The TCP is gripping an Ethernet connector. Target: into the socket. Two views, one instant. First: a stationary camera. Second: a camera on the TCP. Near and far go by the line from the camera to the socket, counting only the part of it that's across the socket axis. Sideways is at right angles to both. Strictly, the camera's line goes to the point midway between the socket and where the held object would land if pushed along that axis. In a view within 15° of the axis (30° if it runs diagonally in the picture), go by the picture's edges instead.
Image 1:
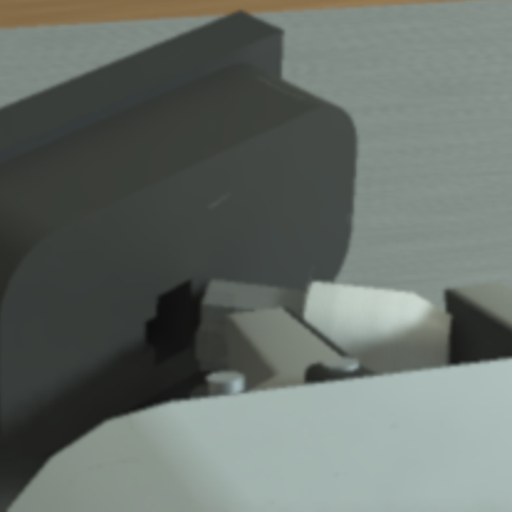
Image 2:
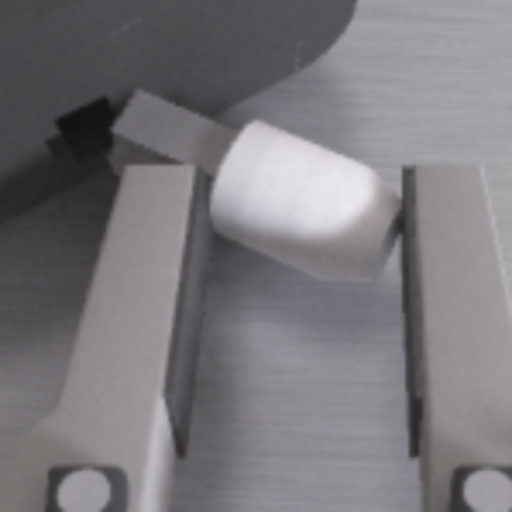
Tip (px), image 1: (204, 324)
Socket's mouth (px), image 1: (173, 322)
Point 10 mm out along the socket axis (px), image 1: (221, 351)
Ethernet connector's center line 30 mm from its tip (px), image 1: (404, 349)
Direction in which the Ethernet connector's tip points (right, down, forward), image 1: [-0.99, -0.09, 0.13]
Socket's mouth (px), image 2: (91, 130)
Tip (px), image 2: (132, 131)
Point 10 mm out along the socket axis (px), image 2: (125, 191)
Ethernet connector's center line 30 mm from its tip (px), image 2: (341, 222)
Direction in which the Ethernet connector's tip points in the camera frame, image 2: [-0.90, -0.39, 0.19]
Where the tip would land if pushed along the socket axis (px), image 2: (125, 119)
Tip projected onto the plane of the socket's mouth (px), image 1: (195, 319)
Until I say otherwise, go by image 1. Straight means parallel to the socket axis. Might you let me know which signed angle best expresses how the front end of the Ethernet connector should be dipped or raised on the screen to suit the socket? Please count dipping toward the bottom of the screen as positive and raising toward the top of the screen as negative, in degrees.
-23°
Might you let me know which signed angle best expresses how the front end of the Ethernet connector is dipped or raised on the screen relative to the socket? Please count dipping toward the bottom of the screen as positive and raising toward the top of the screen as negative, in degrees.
+23°
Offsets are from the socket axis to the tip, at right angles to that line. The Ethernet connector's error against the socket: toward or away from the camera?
Away
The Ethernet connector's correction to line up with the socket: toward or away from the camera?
Toward
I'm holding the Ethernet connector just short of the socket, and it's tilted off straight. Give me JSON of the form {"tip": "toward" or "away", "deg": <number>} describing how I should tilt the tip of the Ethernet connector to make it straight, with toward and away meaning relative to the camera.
{"tip": "away", "deg": 26}
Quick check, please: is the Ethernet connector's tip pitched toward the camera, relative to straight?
Yes
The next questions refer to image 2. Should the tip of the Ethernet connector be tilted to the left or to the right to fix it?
The tip should be tilted to the right.
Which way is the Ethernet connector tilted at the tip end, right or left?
Left
